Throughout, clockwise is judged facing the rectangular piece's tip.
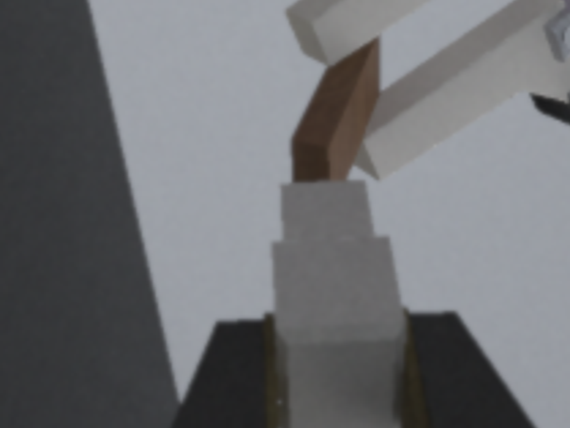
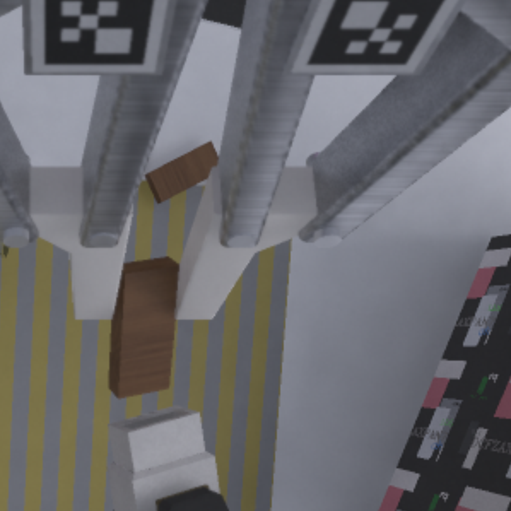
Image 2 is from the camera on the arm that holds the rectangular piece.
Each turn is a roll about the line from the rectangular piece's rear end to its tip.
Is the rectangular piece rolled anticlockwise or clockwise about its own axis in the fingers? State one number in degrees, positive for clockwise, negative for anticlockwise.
21
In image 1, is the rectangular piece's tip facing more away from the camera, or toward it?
toward
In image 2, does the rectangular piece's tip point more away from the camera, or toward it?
away
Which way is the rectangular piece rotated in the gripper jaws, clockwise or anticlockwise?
clockwise
